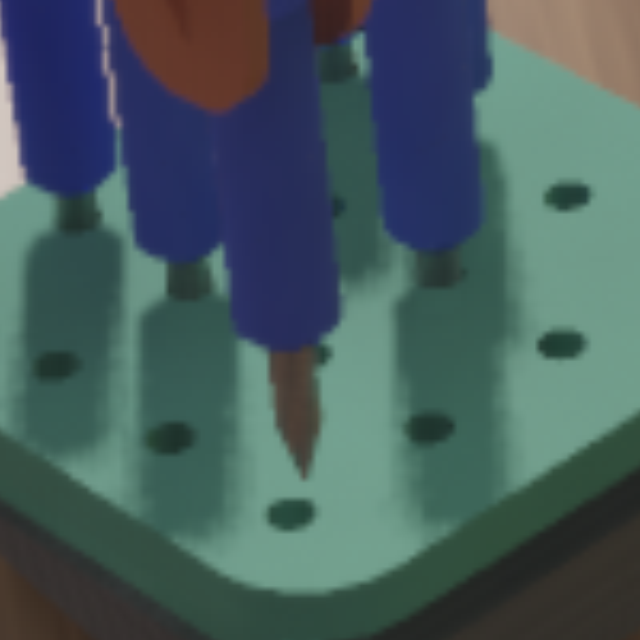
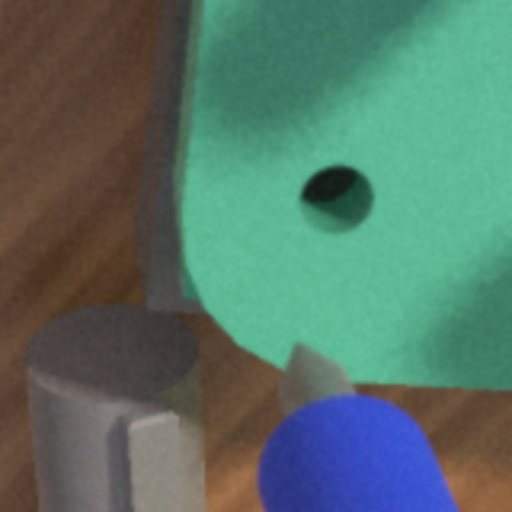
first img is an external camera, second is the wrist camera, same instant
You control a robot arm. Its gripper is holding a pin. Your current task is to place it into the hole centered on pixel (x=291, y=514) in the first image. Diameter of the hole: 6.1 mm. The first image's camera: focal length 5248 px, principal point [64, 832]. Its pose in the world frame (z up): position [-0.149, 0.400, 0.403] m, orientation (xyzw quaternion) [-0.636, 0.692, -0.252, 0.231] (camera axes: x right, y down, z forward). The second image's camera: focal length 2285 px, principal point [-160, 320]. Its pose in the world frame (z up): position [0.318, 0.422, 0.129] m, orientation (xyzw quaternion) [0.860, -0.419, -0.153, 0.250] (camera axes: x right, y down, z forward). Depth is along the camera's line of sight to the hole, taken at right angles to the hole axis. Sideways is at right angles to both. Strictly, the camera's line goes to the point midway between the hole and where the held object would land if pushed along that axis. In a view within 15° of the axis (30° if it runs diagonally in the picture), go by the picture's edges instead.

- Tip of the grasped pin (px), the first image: [305, 478]
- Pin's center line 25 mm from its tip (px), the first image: [285, 296]
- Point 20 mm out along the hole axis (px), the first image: [274, 374]
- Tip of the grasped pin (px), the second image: [298, 346]
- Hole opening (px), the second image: [336, 200]
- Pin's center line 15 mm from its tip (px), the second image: [328, 428]
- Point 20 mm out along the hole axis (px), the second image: [377, 291]
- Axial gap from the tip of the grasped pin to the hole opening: 11.7 mm
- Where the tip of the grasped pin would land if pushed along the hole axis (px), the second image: [279, 290]
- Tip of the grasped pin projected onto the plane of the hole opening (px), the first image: [314, 559]
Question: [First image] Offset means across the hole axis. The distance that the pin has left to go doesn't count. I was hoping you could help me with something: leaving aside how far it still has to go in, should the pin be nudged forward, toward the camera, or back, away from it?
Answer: back
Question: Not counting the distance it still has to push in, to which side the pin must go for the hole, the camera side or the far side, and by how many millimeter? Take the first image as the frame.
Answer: To the far side, 8.8 mm.
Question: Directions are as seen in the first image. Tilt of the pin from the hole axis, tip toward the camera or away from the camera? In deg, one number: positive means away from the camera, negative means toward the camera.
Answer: 0
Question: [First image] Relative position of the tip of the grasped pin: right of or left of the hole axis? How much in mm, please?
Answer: 2.0 mm right
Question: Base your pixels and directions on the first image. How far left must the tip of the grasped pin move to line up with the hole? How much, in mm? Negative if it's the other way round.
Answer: 2.0
